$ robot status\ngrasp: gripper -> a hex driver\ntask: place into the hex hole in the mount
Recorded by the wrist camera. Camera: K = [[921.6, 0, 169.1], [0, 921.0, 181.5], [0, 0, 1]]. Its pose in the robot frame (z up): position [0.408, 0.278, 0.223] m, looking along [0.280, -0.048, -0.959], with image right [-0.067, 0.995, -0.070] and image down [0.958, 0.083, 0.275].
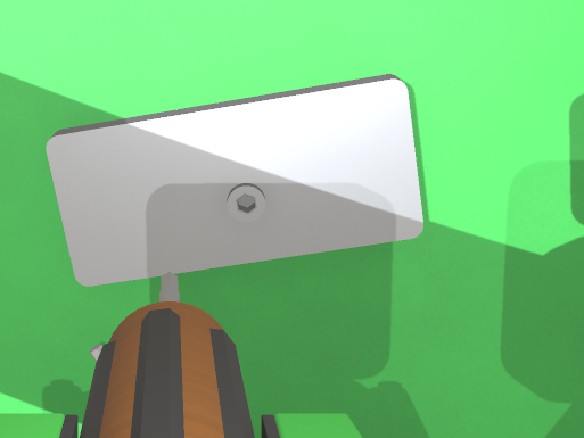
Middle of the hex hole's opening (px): (246, 204)
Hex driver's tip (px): (169, 280)
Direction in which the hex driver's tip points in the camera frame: [0.00, -0.16, 0.99]
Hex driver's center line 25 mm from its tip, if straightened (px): (159, 334)
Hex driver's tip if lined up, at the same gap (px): (248, 264)
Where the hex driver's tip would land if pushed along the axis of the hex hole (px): (181, 217)

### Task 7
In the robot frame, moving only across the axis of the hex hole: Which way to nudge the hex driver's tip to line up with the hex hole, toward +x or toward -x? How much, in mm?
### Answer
4.8 mm -x

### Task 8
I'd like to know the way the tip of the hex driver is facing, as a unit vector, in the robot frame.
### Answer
[0.12, -0.06, -0.99]

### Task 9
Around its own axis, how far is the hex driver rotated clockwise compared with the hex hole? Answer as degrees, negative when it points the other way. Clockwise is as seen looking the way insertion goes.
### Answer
10

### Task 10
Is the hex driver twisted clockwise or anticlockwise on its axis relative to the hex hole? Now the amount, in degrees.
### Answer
10 degrees clockwise

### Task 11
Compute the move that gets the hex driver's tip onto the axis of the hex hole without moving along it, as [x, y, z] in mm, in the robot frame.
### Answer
[-4.8, 15.5, 0.0]

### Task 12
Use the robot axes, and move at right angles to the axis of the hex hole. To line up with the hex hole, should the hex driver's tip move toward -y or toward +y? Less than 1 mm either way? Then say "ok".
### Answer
+y

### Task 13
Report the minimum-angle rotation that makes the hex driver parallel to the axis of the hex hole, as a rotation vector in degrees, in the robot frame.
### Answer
[4, 7, 0]

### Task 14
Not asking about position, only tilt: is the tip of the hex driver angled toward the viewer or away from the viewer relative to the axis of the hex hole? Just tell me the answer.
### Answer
Away

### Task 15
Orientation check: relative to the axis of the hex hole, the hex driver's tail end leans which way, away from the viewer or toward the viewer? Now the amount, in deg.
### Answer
7 degrees toward

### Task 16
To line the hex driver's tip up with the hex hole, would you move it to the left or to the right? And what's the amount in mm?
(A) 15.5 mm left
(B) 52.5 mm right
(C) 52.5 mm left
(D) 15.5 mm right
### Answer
D

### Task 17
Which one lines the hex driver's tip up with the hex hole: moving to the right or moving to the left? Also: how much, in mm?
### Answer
15.5 mm right

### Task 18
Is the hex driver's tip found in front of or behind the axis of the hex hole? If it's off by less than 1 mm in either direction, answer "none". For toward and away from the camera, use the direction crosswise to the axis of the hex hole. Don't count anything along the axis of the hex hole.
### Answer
Behind

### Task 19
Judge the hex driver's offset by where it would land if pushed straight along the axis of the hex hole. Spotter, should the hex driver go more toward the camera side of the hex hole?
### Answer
Yes

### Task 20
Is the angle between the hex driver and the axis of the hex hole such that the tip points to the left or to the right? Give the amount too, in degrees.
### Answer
4 degrees left

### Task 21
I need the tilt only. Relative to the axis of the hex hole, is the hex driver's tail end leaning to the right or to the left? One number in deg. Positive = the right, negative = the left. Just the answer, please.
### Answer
4
